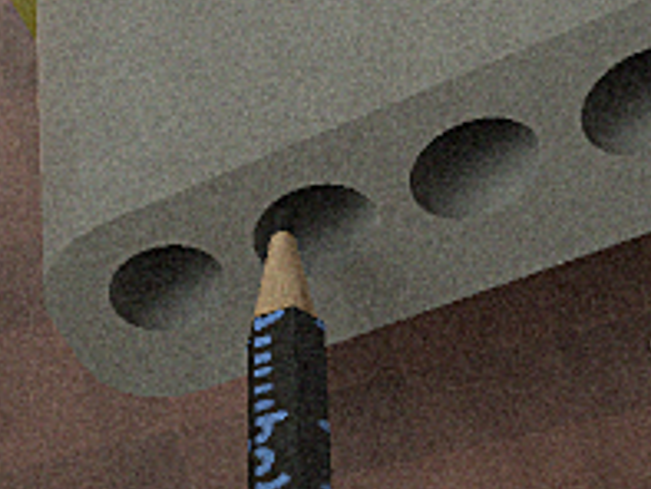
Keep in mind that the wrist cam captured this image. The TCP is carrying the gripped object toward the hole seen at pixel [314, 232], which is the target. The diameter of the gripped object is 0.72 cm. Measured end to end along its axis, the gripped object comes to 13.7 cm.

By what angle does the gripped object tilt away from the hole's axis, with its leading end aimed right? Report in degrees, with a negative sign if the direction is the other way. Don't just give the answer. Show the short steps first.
Leading end at (281,210)
20 mm back along its center line: (286,369)
If it were straight, that would be at (304,365)
The difference has a component of 18.6 px left
At about 11.65 px/mm, that's 18.6 / 11.65 = 1.6 mm
Its tail end leans asin(1.6 / 20) = 5° that way, so its leading end points right
Answer: 5
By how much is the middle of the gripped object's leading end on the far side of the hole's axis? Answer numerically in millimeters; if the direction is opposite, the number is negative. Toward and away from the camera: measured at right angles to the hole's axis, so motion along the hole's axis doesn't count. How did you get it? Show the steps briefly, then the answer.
Leading end at (281,210), hole at (314,232)
Gap along the axis ≈ 1.6 mm
Pushed straight in, it lands at (280,199)
Its miss has a component of 39.2 px to the near side
Scale that way ≈ 7.72 px/mm
Offset = 39.2 / 7.72 = 5.1 mm
Answer: -5.1
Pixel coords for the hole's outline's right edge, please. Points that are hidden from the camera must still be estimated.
(377,218)
